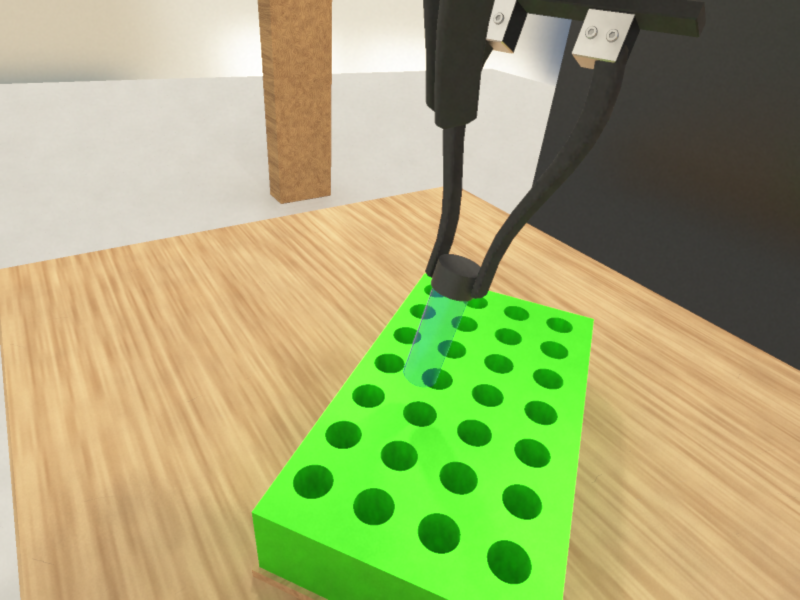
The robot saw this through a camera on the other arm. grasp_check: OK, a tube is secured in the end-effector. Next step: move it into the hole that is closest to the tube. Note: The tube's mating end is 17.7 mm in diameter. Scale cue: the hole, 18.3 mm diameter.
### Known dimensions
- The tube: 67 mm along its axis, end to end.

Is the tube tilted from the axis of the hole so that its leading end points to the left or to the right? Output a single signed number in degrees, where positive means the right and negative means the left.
-10.2
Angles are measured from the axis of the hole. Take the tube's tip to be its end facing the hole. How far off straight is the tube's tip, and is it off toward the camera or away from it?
4.6°, toward the camera
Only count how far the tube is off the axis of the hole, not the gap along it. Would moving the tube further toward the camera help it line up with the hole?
Yes
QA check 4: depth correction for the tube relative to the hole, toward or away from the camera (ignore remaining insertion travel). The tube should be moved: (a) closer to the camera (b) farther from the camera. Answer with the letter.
a
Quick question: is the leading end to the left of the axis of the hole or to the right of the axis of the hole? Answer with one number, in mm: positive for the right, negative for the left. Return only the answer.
-3.2
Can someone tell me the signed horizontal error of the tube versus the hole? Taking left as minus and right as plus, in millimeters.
-3.2 mm
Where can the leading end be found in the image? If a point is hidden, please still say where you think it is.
(419, 376)
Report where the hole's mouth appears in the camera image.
(419, 413)
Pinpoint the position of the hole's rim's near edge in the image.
(418, 426)
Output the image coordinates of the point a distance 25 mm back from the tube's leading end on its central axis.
(433, 338)
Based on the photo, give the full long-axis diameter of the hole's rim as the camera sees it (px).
34 px
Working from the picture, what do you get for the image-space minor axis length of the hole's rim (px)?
25 px
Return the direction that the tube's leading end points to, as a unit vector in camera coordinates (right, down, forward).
[-0.27, 0.83, 0.49]
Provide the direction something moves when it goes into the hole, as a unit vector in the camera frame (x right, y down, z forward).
[-0.08, 0.83, 0.55]
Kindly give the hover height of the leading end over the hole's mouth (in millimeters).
20.3 mm
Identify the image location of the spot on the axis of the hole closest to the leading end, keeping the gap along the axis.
(424, 385)
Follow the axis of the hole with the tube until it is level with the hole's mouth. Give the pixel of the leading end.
(415, 404)
